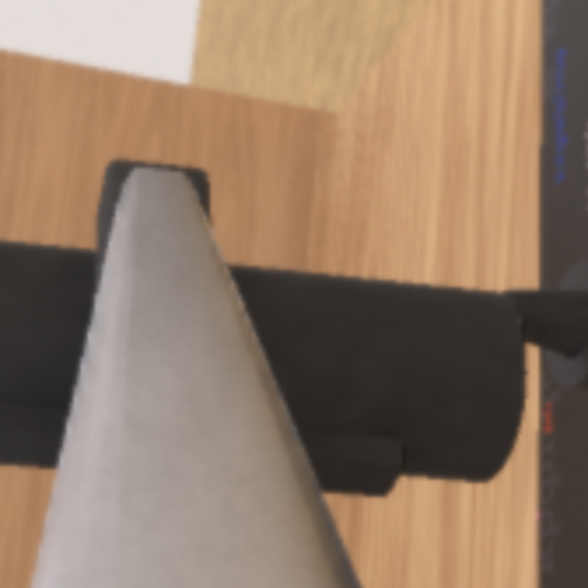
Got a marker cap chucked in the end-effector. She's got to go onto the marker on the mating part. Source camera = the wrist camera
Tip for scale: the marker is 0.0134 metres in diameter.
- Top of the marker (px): [502, 311]
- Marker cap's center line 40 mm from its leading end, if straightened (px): [40, 312]
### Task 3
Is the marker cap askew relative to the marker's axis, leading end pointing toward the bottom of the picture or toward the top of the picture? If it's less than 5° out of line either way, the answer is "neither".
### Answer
neither
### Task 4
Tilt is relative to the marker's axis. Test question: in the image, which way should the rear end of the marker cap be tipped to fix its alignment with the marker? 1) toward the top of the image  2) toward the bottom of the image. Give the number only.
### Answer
1
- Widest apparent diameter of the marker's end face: 43 px
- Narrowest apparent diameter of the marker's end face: 17 px
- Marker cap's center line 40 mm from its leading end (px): [35, 343]
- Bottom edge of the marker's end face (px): [499, 332]
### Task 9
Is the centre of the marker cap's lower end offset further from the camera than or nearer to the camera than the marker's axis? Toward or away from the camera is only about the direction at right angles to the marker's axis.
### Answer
Nearer
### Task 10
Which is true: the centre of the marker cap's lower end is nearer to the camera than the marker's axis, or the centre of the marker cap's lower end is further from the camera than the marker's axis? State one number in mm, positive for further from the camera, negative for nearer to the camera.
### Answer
-6.1
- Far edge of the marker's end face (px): [494, 310]
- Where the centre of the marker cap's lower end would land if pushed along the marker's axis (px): [517, 391]
